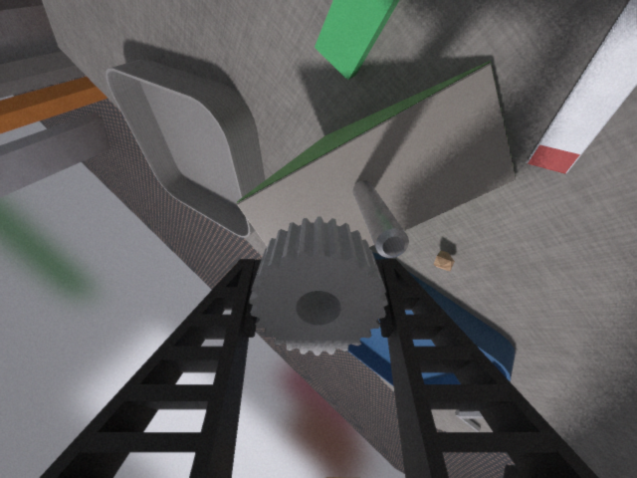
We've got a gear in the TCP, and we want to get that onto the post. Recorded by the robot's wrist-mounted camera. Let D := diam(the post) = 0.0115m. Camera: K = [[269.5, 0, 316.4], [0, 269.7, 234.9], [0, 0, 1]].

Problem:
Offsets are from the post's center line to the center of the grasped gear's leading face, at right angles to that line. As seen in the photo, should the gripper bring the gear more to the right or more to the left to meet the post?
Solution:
It should bring it more to the right.

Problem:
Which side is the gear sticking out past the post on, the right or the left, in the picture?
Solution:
left
